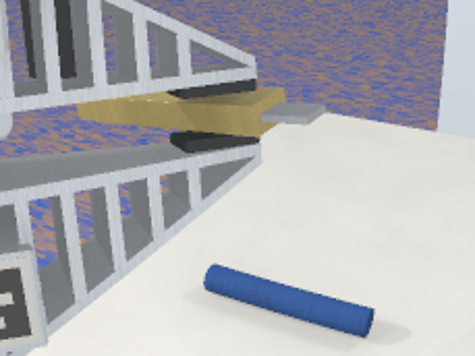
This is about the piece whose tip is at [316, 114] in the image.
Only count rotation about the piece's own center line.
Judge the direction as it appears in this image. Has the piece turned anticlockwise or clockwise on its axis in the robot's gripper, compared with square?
anticlockwise
